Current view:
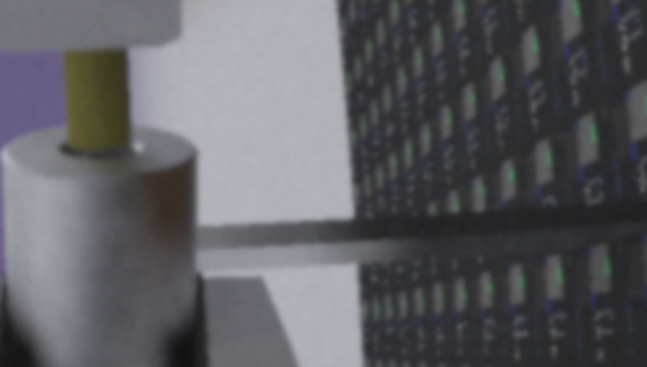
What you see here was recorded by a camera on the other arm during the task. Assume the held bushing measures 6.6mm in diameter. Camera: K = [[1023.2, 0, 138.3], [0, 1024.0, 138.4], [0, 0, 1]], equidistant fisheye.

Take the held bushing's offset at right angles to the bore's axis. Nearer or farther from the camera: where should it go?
nearer
